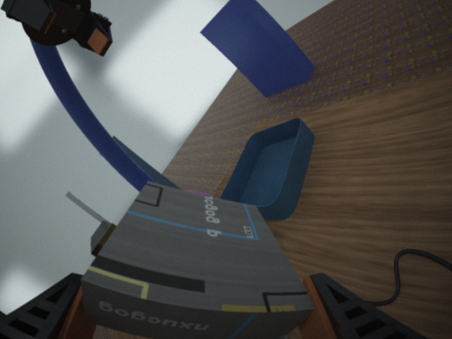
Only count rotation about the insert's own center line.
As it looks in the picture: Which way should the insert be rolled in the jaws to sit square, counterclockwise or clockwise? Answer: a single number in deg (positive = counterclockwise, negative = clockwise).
16

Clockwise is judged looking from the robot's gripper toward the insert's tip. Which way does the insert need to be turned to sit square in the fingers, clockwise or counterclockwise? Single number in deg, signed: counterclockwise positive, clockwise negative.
16

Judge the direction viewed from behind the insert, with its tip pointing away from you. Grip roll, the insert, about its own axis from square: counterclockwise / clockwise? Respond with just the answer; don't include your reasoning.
clockwise
